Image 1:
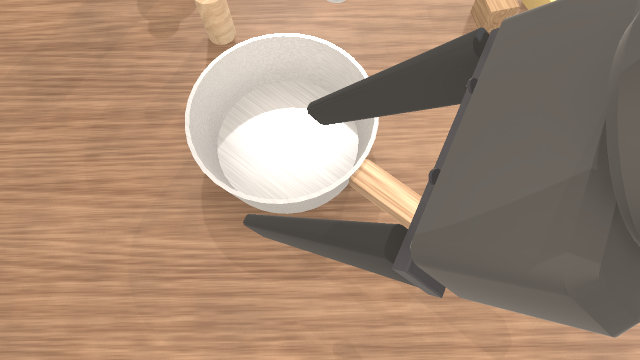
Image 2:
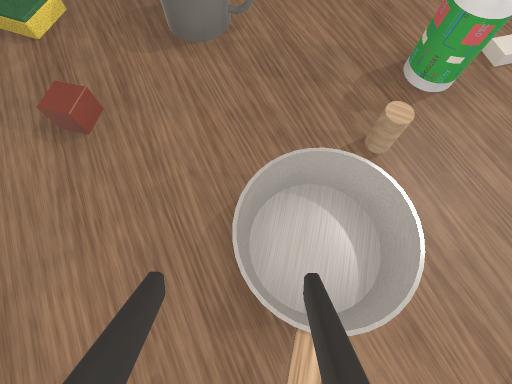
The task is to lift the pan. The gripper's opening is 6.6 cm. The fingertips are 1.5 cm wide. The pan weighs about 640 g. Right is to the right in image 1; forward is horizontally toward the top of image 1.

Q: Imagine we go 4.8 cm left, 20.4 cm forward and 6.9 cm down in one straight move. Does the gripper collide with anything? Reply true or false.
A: false
